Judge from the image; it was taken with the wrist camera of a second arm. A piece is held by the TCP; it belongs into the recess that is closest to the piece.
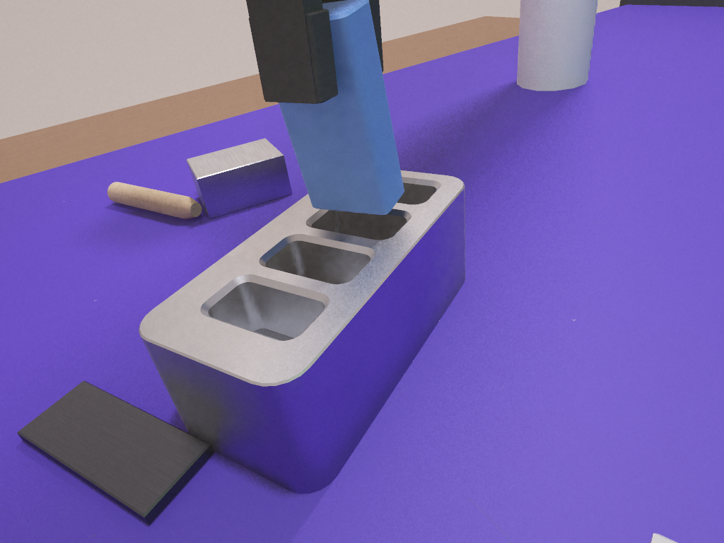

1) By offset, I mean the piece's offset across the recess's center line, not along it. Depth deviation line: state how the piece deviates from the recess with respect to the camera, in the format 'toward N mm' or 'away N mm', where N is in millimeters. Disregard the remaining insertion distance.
away 1.4 mm

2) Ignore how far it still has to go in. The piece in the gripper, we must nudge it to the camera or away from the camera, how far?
To the camera, 1.4 mm.

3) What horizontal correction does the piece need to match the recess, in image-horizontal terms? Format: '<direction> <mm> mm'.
left 1.1 mm

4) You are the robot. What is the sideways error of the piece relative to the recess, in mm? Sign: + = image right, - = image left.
+1.1 mm

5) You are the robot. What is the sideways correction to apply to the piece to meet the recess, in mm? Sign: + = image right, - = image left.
-1.1 mm

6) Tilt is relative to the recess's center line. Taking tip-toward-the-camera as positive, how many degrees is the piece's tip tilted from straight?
-5 degrees

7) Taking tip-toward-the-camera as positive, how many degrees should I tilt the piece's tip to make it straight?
5 degrees

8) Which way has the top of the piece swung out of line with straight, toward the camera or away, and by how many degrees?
Toward the camera, 5°

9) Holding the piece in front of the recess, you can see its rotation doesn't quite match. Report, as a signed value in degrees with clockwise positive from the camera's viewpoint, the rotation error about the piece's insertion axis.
-3 degrees

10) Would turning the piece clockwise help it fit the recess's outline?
Yes.

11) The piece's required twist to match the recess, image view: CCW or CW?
CW

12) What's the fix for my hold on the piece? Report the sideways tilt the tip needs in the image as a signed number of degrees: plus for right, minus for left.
-6°

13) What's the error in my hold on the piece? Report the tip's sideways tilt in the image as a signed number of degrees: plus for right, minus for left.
6°
